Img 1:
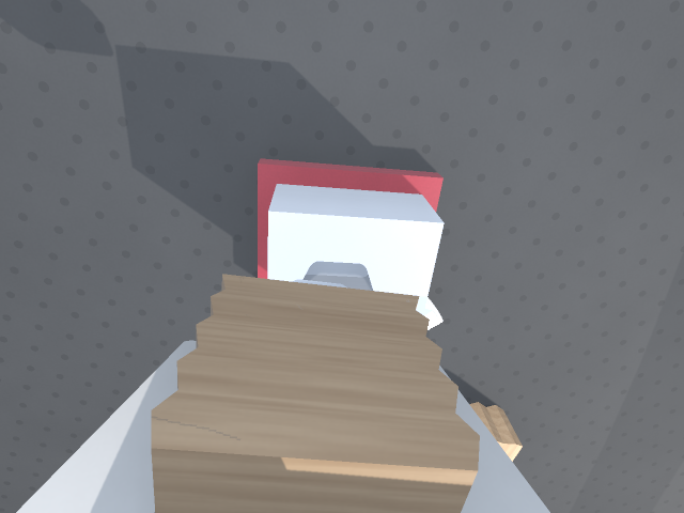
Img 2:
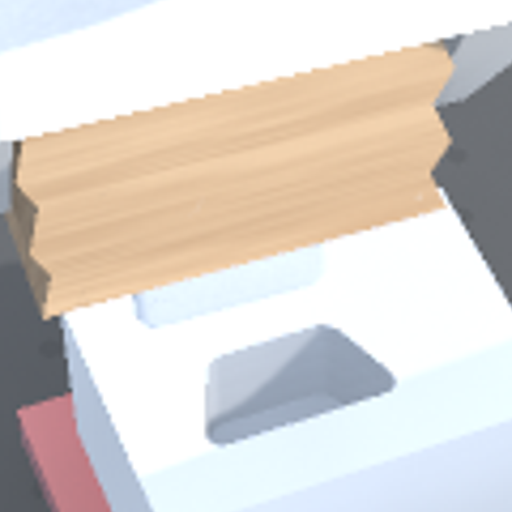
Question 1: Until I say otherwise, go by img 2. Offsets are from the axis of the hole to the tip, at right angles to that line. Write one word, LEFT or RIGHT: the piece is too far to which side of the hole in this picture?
LEFT
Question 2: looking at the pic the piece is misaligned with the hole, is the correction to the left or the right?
to the right
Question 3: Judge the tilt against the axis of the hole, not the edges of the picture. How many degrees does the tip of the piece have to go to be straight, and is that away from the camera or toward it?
2°, away from the camera
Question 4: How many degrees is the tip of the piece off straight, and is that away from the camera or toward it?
2°, toward the camera
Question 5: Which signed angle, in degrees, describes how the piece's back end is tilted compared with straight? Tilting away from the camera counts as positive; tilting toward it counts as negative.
+2°
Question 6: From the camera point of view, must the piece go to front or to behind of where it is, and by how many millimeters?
To front, 1.5 mm
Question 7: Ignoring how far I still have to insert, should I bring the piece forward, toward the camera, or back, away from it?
I should bring it forward.
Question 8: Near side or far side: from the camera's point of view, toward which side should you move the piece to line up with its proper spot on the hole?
Near side
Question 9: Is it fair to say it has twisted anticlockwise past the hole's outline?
No
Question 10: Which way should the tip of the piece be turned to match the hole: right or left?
Left
